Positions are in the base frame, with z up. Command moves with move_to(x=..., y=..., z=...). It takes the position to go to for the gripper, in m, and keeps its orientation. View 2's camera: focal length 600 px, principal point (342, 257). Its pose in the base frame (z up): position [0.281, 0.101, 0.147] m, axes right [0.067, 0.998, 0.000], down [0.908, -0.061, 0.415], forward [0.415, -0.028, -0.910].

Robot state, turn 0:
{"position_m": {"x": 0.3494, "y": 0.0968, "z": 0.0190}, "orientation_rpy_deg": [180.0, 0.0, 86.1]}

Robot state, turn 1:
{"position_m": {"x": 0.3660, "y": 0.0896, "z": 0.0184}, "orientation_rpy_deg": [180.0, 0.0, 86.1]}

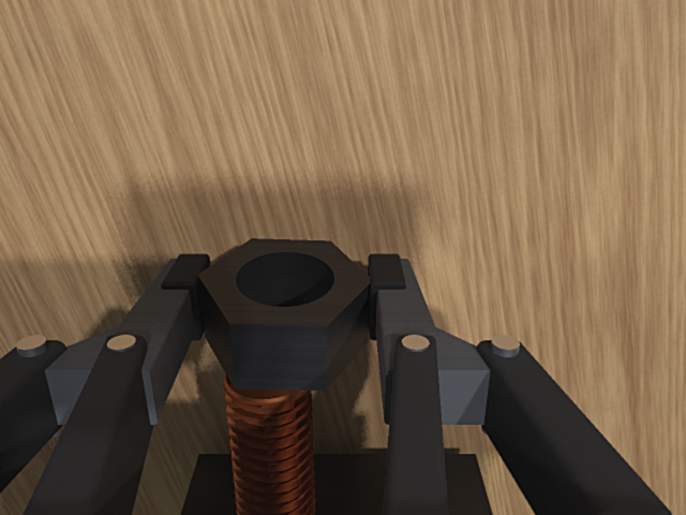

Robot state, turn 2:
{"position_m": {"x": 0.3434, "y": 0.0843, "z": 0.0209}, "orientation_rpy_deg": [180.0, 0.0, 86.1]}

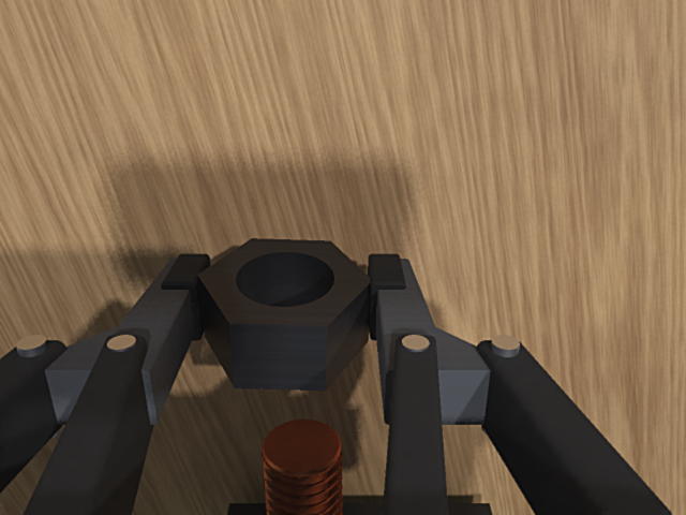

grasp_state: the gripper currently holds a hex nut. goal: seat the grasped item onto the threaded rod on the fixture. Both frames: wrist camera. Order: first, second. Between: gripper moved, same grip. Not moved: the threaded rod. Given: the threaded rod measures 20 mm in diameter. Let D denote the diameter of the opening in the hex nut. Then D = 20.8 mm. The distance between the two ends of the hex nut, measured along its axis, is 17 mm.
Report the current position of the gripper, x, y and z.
{"x": 0.3434, "y": 0.0843, "z": 0.0209}
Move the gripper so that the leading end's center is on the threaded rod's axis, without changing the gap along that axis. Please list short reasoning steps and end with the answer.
Now at {"x": 0.3434, "y": 0.0843, "z": 0.0209}
Move by {"x": 0.0002, "y": 0.0028, "z": 0.0028}
x: 0.3434 + 0.0002 = 0.3436
y: 0.0843 + 0.0028 = 0.0871
z: 0.0209 + 0.0028 = 0.0237
Answer: move_to(x=0.3436, y=0.0871, z=0.0237)
